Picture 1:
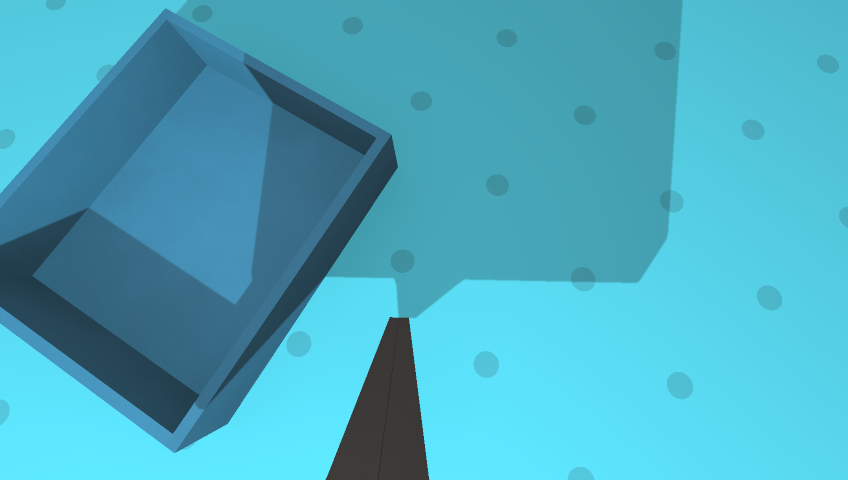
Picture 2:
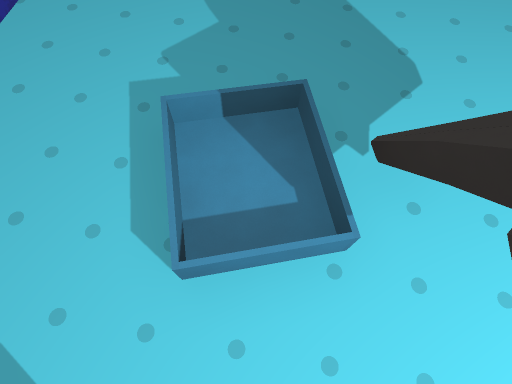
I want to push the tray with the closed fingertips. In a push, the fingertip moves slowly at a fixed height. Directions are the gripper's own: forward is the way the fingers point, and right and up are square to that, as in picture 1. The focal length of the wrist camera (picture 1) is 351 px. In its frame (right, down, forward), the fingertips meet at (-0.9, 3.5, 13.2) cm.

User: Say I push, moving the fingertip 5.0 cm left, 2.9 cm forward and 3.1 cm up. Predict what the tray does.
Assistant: It slides, and turns counterclockwise by about 10° (seen from above).
